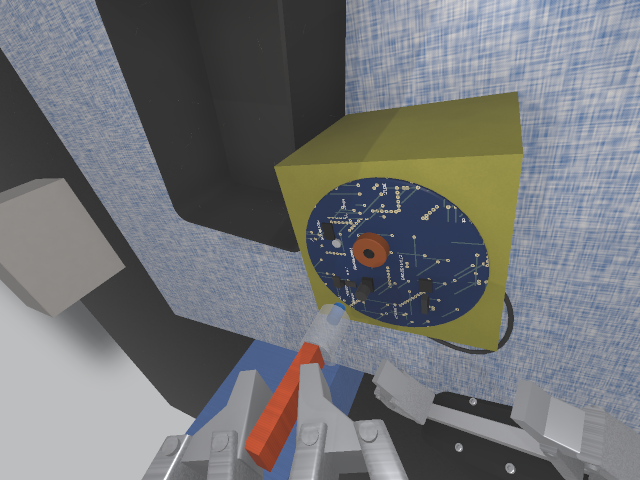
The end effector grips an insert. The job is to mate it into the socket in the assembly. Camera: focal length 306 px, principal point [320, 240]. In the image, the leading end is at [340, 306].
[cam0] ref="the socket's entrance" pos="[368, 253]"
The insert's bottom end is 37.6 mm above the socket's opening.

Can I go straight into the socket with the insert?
Yes. It's lined up and straight, so guide it straight in.
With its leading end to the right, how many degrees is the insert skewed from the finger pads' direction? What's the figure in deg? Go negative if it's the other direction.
24
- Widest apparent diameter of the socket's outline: 12 px
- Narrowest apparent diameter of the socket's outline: 9 px
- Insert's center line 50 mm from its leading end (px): [276, 423]
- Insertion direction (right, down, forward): [0.44, -0.56, 0.71]
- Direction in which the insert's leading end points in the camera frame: [0.43, -0.56, 0.71]
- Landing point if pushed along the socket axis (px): [368, 254]
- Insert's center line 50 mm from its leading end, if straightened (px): [276, 423]
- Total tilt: 0°
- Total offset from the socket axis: 0.2 mm
